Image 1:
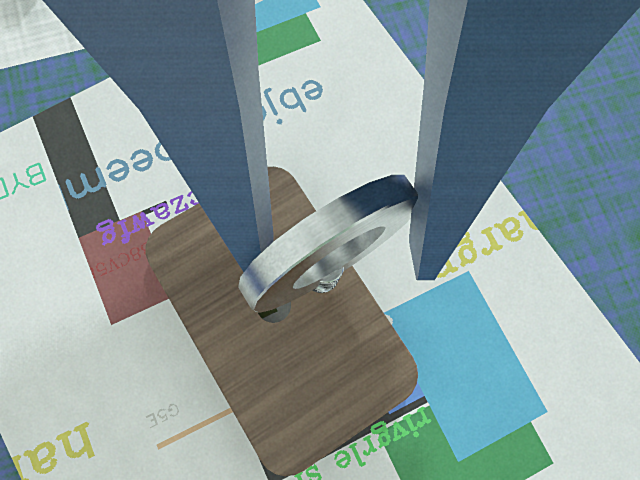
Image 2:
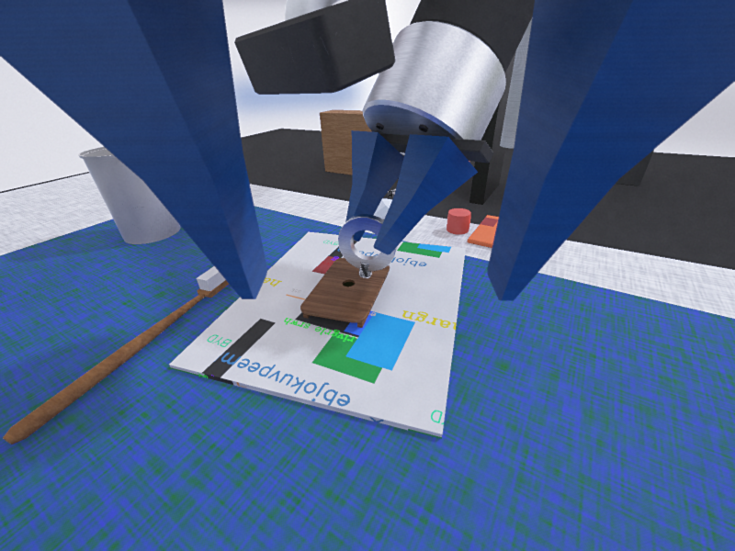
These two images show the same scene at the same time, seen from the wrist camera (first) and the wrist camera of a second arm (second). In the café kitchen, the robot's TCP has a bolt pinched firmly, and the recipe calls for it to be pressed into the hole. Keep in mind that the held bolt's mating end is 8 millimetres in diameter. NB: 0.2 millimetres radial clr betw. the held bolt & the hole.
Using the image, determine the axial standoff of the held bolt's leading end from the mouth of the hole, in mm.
9.2 mm
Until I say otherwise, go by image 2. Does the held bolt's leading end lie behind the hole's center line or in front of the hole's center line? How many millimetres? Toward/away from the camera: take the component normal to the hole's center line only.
in front, 5.8 mm
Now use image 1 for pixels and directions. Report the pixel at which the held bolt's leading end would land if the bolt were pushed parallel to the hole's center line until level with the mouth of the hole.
(320, 283)
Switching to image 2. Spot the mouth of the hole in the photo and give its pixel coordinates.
(348, 283)
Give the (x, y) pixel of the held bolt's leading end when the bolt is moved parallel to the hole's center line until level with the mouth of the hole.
(365, 287)
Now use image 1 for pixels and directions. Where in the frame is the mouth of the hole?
(273, 305)
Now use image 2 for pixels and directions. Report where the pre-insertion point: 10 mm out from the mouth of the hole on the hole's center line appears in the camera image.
(347, 270)
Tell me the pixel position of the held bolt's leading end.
(365, 275)
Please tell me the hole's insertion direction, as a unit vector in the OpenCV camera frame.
[0.04, 0.84, 0.54]
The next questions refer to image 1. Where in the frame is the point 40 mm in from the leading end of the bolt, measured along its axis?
(346, 212)
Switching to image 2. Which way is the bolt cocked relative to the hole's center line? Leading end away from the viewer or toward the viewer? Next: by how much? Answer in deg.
away, 1.3°
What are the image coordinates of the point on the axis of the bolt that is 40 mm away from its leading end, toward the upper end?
(368, 216)
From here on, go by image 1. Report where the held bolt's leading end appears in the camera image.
(321, 276)
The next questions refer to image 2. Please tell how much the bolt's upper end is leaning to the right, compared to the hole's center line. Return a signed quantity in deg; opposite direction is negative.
5.4
